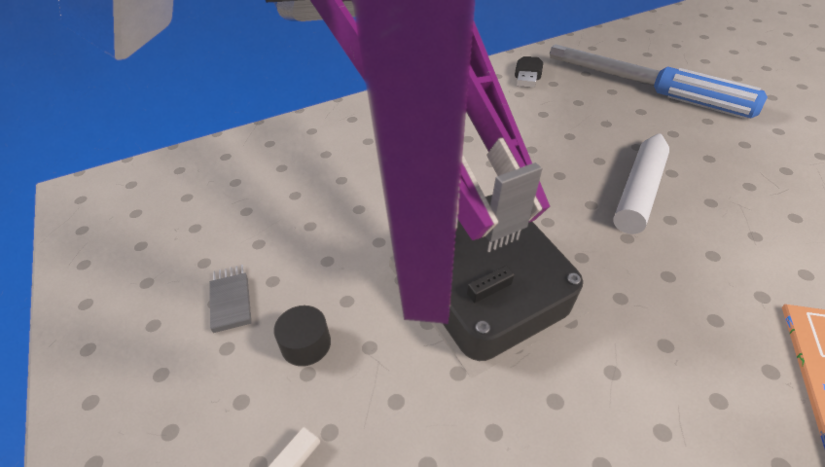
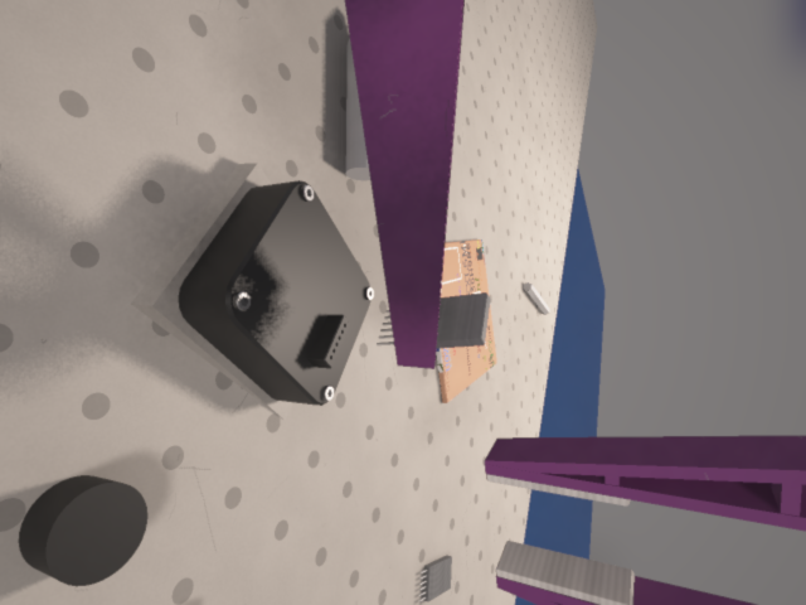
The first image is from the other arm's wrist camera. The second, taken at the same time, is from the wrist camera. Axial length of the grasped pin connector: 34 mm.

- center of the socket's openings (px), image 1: (491, 278)
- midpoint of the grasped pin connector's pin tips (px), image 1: (503, 244)
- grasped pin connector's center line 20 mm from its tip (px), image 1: (512, 204)
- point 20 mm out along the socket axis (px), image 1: (498, 247)
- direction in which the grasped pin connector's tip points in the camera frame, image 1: [-0.03, 0.70, 0.71]
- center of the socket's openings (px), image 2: (338, 341)
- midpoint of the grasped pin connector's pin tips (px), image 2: (382, 327)
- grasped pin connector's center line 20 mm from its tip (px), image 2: (440, 322)
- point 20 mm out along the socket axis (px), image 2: (392, 343)
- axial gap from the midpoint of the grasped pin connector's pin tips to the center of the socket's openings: 15.9 mm
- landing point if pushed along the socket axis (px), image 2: (339, 326)
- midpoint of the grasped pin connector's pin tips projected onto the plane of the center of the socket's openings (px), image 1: (497, 269)

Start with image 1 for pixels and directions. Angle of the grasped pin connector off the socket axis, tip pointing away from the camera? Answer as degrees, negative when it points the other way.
-6

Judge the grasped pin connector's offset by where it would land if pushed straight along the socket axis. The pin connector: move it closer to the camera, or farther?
Closer

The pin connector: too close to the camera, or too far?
Too far
